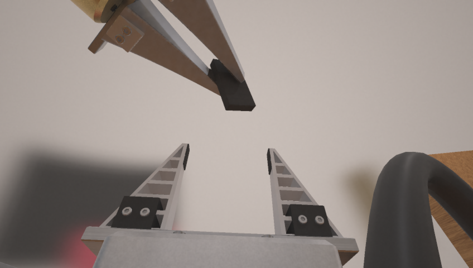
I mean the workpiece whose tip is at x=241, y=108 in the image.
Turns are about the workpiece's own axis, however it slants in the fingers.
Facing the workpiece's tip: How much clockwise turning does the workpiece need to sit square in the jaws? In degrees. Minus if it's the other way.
+25
